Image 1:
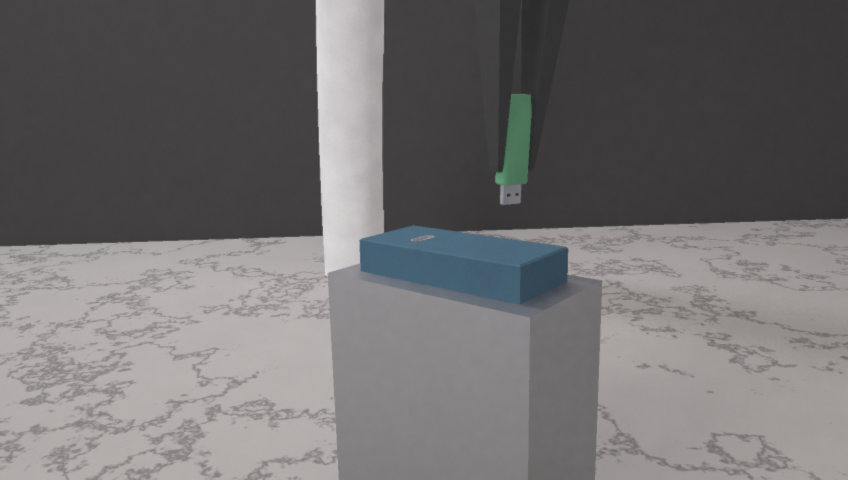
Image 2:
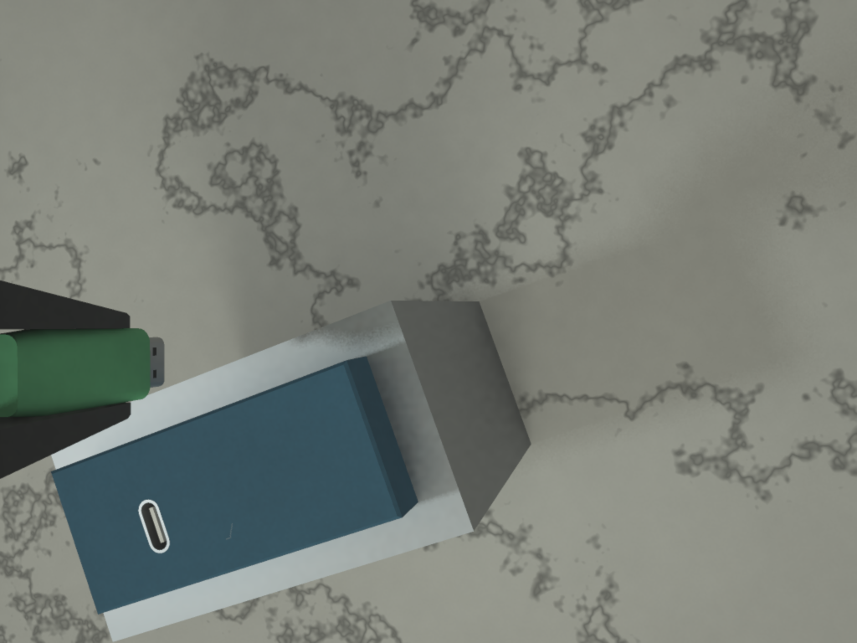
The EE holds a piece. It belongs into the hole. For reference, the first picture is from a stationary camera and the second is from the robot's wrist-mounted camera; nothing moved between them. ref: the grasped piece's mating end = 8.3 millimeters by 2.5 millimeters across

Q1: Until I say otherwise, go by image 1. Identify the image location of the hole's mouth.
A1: (422, 238)

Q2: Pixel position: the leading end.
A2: (510, 203)

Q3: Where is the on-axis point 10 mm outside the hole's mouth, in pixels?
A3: (421, 209)

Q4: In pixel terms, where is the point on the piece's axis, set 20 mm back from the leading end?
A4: (513, 145)

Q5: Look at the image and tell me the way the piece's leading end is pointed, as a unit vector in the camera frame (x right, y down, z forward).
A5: [-0.02, 0.97, 0.24]

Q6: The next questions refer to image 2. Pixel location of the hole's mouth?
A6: (154, 526)

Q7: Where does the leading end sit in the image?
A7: (158, 361)

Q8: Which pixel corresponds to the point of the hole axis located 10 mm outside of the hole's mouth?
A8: (120, 542)

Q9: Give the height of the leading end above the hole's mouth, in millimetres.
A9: 9.7

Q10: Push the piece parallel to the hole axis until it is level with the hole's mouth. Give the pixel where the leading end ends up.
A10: (188, 357)

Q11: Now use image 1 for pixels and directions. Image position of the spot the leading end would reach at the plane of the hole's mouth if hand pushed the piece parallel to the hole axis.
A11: (509, 231)

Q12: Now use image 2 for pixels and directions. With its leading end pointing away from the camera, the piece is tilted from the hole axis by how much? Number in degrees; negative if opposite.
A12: +3

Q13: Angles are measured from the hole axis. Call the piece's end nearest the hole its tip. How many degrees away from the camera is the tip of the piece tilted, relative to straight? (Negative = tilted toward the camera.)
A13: 3°

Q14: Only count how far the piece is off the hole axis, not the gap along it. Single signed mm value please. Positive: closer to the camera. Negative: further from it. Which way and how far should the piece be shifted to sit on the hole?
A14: -16.4

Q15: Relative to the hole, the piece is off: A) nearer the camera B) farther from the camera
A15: A

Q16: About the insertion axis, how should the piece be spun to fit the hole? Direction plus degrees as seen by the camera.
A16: CCW 20°

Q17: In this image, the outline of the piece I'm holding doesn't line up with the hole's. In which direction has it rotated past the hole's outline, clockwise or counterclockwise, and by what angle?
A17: Clockwise, 20°.

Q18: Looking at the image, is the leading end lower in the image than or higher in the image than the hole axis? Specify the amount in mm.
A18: 27.2 mm higher

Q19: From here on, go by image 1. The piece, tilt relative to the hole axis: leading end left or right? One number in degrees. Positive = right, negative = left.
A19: -3

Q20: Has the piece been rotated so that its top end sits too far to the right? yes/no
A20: yes
